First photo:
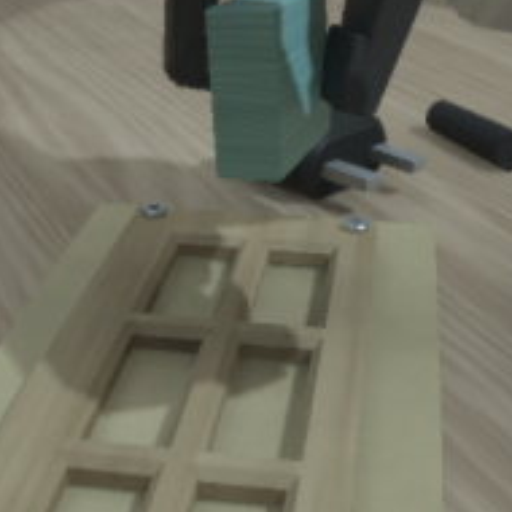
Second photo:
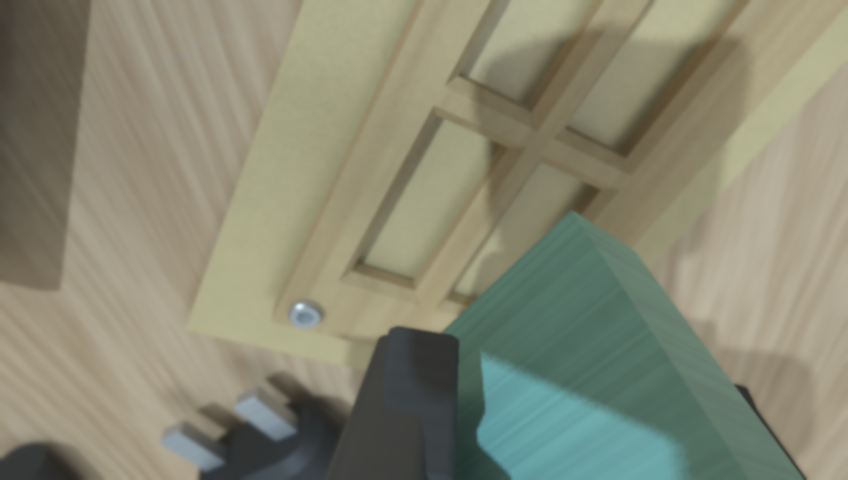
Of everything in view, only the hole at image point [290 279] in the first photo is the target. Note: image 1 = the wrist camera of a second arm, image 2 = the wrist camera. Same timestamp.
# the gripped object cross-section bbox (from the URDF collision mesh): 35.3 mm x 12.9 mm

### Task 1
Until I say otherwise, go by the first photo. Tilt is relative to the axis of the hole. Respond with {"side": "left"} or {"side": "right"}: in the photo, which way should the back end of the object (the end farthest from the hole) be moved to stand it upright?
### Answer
{"side": "right"}
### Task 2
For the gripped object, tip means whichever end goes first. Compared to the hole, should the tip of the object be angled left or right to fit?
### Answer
Left.
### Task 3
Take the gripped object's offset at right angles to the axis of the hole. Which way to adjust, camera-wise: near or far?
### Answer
Far.
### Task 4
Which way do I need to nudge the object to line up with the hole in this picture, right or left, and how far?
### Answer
Right, 3.7 mm
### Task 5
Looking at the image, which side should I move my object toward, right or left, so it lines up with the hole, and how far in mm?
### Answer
Right, 3.7 mm
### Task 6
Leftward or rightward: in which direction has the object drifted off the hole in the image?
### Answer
Leftward
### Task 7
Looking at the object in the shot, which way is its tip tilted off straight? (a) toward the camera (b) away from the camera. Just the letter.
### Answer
a
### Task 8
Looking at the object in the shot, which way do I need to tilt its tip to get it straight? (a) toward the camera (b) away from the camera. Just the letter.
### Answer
b
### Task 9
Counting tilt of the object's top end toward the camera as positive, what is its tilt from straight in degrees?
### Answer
-3°
